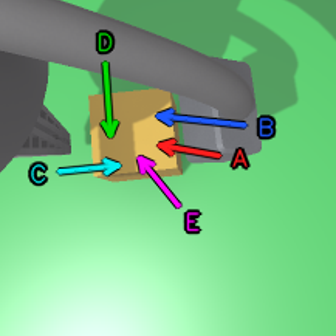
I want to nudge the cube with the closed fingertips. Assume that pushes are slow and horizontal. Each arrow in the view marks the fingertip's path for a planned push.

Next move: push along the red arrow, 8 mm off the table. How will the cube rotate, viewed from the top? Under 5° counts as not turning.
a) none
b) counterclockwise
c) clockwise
a
